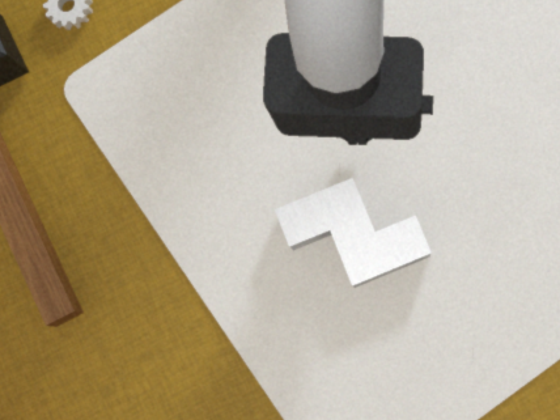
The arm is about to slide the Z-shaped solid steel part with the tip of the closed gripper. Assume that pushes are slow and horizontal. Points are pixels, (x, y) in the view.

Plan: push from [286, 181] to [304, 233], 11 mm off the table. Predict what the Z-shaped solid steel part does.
It slides, and turns counterclockwise by about 20° (seen from above).
